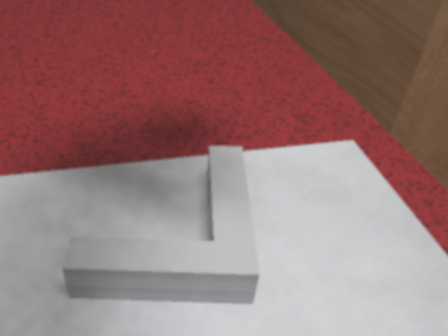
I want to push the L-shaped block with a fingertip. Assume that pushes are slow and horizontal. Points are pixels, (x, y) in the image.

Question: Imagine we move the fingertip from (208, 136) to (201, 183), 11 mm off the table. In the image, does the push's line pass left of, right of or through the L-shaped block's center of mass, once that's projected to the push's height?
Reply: Through it

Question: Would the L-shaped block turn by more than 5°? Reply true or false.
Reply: false
